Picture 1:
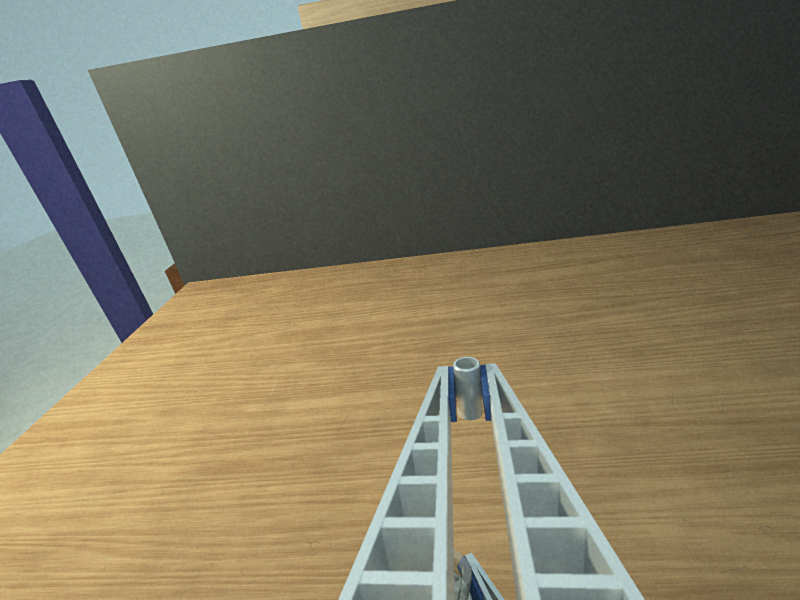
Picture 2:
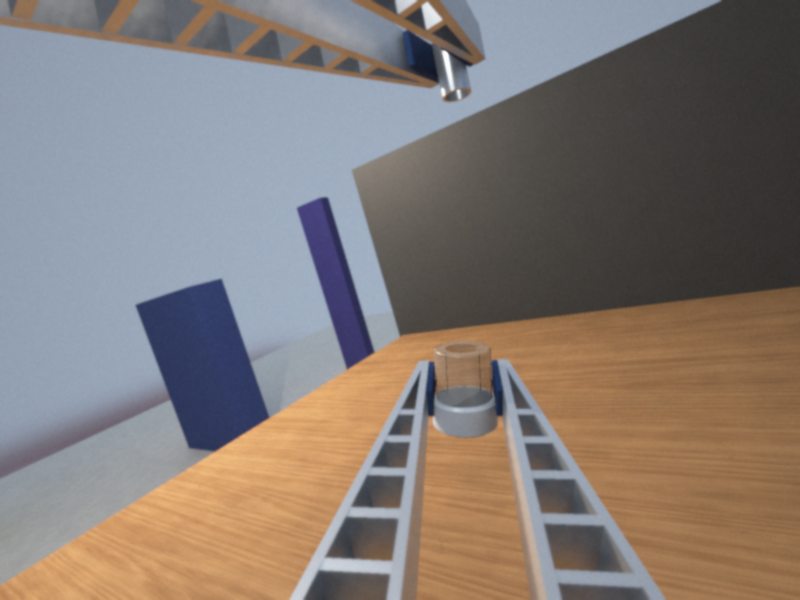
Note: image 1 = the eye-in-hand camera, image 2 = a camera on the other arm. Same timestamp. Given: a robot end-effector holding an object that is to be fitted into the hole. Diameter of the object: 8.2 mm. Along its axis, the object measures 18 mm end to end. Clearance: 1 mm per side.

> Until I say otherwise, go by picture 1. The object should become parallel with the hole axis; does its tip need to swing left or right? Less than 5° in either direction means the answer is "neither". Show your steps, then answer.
Tip at (470, 412)
10 mm back along its center line: (468, 385)
If it were straight, that would be at (473, 385)
The difference has a component of 5.5 px left
At about 3.27 px/mm, that's 5.5 / 3.27 = 1.7 mm
Its rear end leans asin(1.7 / 10) = 10° that way, so its tip points right
Answer: Left
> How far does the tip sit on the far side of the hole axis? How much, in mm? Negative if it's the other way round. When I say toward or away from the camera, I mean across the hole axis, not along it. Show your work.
Picture 1: tip at (470, 412), hole at (450, 568)
Picture 2: tip at (456, 95), hole at (462, 348)
Let g be the gap along the axis, d the offset away from picture 1's camera, and s the offset to the right in picture 1
s ≈ -0.2 mm
In picture 1 it looks 43.1 mm out along the axis: 0.57 g + 0.82 d = 43.1
In picture 2 it looks 69.8 mm out along the axis: 0.96 g + 0.21 d - 0.16 s = 69.8
Solving: g = 72.1 mm, d = 2.4 mm
Answer: 2.4
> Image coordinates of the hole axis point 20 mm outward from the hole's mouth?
(455, 532)
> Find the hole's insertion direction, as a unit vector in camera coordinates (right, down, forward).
[-0.04, 0.92, 0.39]
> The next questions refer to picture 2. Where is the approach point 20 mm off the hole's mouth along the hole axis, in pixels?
(459, 281)
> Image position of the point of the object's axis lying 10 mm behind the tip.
(449, 59)
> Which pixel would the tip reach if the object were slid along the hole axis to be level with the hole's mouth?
(466, 346)
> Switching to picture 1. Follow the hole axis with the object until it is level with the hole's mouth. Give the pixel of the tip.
(450, 562)
